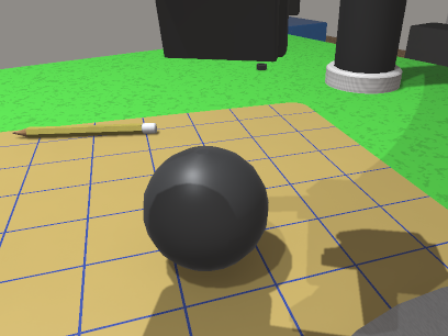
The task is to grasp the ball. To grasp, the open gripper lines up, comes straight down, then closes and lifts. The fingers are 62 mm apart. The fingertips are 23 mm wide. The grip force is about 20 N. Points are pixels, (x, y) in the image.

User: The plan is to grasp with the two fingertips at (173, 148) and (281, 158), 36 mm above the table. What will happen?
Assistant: The fingers miss it, and close on air.
